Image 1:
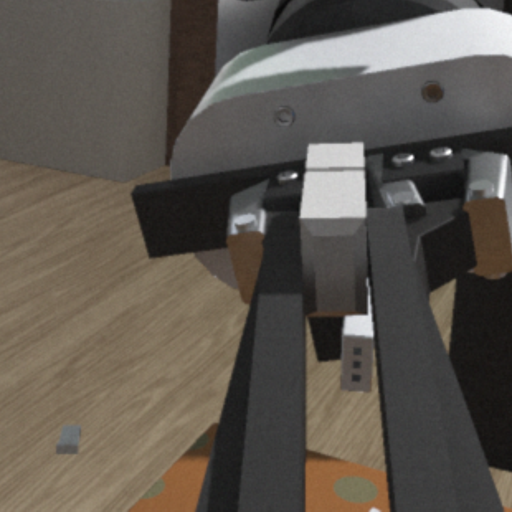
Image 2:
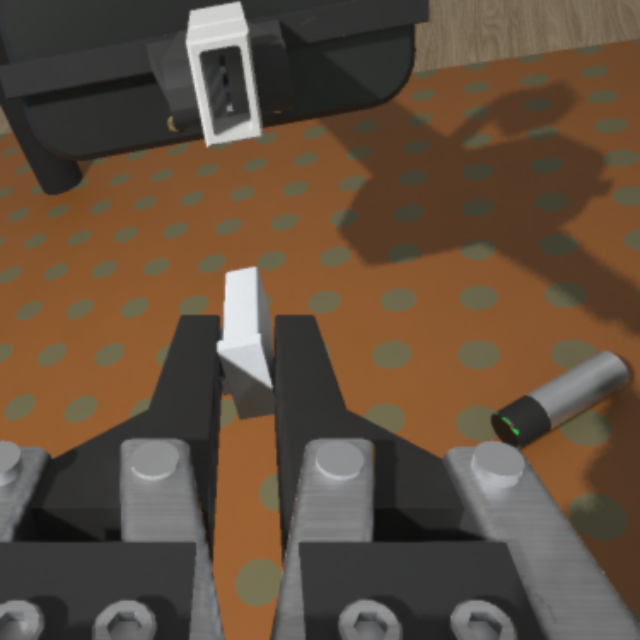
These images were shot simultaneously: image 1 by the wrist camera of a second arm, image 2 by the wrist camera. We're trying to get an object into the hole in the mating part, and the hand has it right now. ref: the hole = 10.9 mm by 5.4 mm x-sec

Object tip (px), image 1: (356, 364)
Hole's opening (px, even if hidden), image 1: (337, 185)
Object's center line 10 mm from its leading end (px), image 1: (359, 330)
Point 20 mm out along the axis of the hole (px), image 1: (339, 138)
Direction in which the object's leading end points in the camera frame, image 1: [-0.13, 0.33, -0.93]
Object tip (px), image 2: (249, 297)
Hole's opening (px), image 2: (226, 92)
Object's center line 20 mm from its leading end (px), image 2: (249, 377)
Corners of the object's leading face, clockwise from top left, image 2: (225, 271), (257, 265), (271, 321), (241, 327)
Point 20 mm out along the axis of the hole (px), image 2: (231, 142)
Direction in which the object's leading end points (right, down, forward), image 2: [0.00, -0.57, 0.82]
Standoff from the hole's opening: 0.3 mm
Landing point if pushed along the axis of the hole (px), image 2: (249, 296)
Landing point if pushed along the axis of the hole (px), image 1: (356, 365)
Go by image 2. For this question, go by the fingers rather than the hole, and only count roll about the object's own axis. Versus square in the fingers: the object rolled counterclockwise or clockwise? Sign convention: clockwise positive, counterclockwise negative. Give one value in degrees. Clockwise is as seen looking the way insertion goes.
-13
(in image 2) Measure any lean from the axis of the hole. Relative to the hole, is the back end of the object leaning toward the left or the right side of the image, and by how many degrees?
Toward the left side, 3 degrees
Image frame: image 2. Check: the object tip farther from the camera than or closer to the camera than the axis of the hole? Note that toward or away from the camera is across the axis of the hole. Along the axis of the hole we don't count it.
Farther
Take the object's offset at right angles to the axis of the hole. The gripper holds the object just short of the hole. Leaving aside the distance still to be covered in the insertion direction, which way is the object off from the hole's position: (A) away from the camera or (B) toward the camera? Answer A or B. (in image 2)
A
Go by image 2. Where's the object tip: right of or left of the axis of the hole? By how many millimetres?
Right, 0.2 mm
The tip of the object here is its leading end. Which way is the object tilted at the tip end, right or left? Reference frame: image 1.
Left
